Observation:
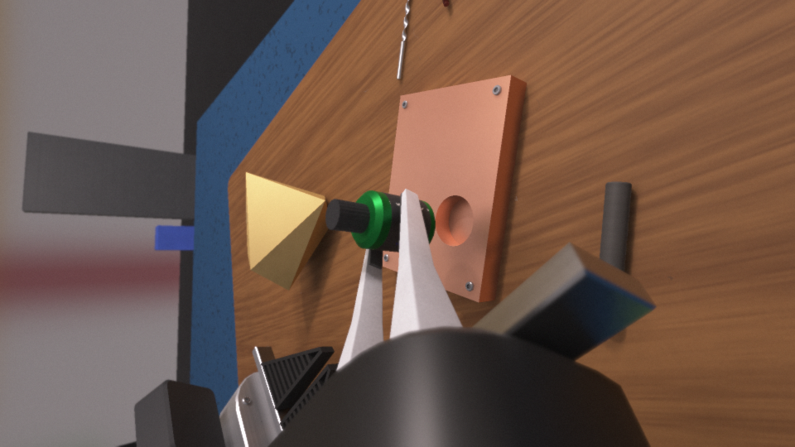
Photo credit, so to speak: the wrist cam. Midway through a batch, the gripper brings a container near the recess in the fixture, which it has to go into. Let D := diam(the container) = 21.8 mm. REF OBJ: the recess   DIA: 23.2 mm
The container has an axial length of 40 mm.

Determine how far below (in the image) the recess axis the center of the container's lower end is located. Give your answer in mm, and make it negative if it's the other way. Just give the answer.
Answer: 4
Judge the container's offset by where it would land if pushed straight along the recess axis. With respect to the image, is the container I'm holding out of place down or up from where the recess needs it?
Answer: down
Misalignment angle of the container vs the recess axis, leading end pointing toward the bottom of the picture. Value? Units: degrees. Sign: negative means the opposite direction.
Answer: 4.3
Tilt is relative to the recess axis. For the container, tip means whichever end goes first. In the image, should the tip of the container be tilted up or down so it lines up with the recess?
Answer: up
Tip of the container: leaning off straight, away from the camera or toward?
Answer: Toward
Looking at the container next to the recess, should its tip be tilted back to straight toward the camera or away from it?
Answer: Its tip should be tilted back away from the camera.
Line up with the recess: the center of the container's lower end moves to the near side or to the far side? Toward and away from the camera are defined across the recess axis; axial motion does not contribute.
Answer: Far side
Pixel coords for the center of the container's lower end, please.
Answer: [421, 227]
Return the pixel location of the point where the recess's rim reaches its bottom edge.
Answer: [451, 246]
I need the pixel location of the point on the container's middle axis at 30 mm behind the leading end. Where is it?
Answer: [357, 217]
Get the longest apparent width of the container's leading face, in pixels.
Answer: 43 px
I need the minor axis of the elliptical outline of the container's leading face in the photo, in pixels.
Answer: 27 px
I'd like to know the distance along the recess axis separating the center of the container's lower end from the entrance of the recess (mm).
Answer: 24 mm
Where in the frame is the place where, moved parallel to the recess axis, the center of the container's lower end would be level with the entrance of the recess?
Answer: [459, 229]
